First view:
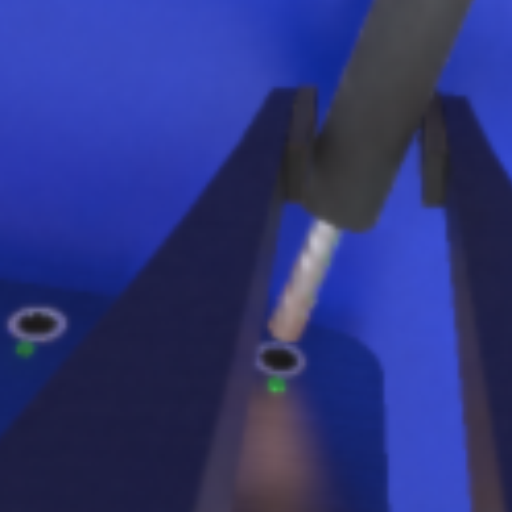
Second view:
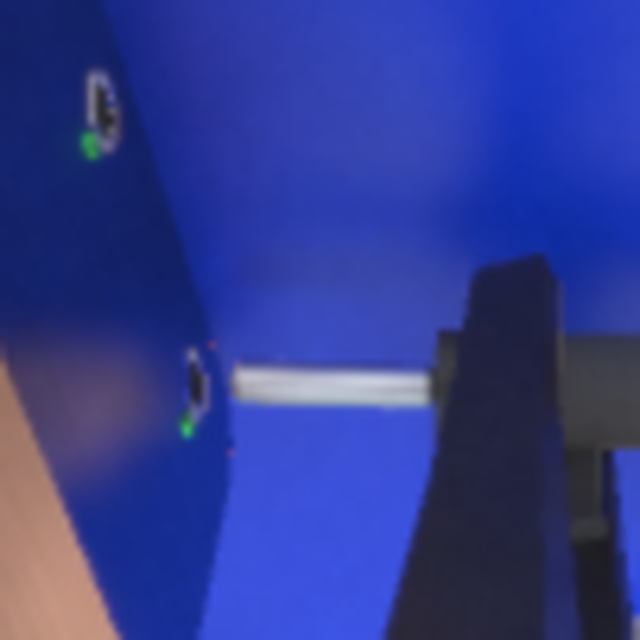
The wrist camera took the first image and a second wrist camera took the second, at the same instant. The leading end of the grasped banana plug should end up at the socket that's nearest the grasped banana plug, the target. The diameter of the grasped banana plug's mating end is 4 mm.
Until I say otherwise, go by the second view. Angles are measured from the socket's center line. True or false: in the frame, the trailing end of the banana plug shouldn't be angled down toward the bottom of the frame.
True

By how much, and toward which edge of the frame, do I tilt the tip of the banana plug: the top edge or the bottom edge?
8° toward the bottom edge

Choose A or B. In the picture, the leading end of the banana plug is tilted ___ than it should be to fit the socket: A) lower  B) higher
B

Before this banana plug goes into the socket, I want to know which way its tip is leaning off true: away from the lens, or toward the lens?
Toward the lens

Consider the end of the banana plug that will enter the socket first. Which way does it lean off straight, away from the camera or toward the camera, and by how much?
Toward the camera, 7°
